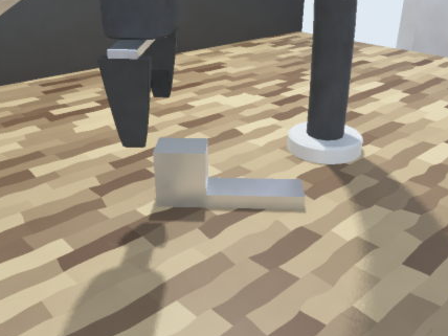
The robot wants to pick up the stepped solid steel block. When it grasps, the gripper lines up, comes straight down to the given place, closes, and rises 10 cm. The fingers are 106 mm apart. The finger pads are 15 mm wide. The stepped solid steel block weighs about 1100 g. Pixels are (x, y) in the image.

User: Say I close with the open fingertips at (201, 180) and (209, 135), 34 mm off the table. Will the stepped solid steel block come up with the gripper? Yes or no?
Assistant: Yes
